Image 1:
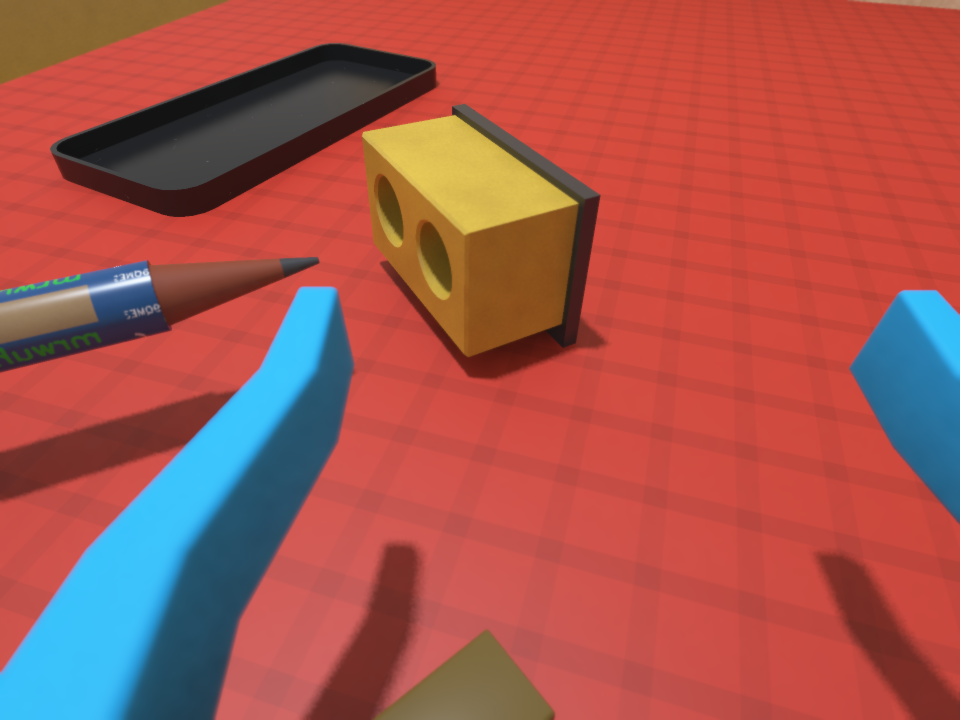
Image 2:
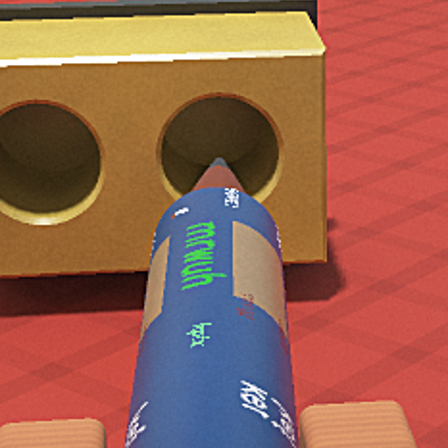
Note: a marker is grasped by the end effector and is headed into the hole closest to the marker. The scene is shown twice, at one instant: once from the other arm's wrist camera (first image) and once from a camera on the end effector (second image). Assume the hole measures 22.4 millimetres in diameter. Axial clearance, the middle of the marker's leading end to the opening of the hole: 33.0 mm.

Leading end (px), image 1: (318, 260)
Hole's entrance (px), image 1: (433, 260)
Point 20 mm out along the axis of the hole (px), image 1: (369, 278)
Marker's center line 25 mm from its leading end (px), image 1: (221, 282)
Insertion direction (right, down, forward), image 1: [0.87, -0.31, 0.38]
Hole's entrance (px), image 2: (220, 155)
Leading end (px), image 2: (219, 163)
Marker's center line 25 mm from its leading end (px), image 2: (218, 213)
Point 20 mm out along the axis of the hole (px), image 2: (226, 189)
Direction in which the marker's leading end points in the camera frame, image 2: [-0.05, -0.42, 0.91]
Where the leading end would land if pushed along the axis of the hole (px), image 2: (209, 110)
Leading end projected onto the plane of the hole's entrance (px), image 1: (429, 231)
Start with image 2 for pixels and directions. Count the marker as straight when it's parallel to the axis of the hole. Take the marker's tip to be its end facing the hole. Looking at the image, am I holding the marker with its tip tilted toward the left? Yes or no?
No
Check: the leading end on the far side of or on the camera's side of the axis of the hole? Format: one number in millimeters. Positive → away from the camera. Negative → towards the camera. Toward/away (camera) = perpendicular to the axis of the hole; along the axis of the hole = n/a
-9.0
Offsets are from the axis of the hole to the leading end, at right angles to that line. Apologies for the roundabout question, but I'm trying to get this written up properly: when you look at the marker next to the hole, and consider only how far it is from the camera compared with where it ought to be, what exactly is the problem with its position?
It's too close to the camera
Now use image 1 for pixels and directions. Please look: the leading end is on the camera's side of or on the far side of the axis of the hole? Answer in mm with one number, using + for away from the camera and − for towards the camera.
-3.6
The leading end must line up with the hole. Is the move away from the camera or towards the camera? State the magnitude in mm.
3.6 mm away
